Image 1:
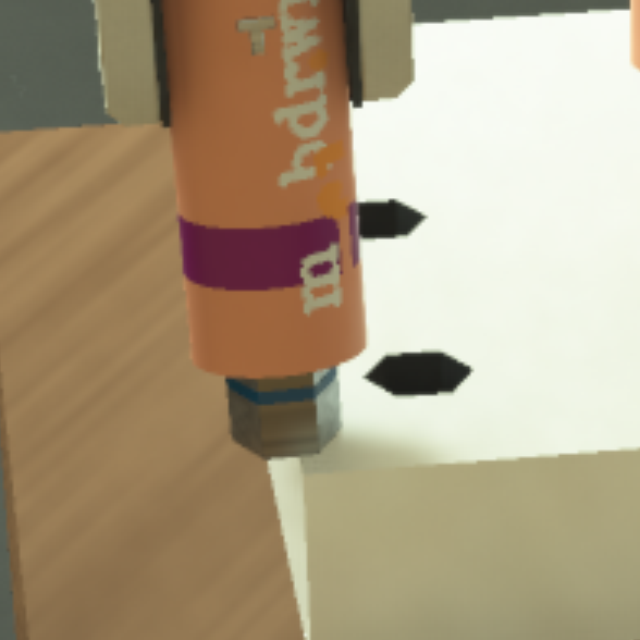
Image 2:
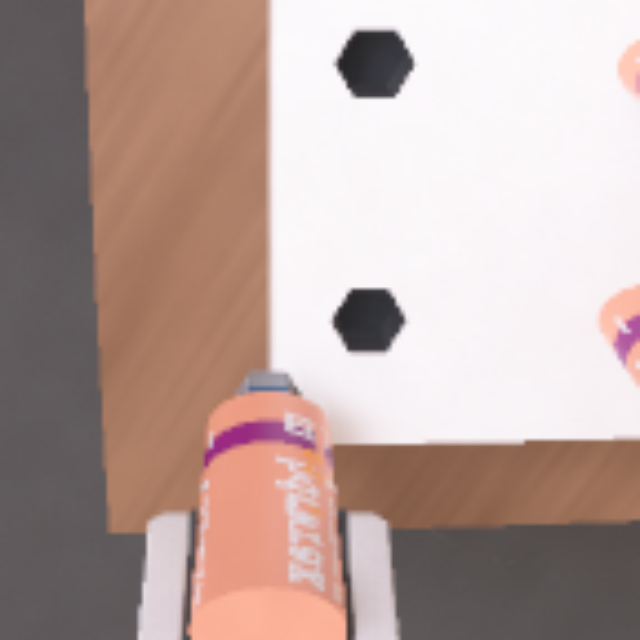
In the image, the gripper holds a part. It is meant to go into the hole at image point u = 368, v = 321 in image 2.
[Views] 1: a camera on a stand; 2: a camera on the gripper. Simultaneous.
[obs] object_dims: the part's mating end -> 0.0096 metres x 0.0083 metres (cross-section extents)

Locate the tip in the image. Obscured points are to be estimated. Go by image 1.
[287, 436]
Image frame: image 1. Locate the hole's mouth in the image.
[418, 373]
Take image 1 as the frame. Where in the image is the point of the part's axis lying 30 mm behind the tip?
[260, 115]
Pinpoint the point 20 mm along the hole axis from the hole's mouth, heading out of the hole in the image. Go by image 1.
[412, 165]
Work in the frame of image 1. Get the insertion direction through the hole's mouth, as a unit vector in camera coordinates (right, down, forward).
[0.02, 0.87, 0.50]
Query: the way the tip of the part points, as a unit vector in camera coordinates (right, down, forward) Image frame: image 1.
[0.05, 0.86, 0.50]
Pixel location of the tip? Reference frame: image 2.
[268, 400]
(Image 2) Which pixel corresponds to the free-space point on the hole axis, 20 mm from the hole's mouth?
[387, 385]
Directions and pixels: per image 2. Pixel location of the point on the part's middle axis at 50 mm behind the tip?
[268, 616]
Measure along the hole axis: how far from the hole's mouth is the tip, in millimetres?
0 mm
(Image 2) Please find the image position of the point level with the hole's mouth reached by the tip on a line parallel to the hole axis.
[268, 399]
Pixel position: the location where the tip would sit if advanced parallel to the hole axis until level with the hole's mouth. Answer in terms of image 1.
[287, 439]
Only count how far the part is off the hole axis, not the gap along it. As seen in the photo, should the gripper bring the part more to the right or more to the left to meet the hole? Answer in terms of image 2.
It should bring it more to the right.
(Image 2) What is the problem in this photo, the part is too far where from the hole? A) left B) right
A
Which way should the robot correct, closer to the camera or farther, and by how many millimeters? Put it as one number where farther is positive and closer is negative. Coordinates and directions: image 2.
-8 mm
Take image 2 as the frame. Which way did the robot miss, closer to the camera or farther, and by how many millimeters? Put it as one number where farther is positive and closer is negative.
+8 mm
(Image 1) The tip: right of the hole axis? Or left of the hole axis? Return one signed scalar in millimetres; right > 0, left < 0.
-12
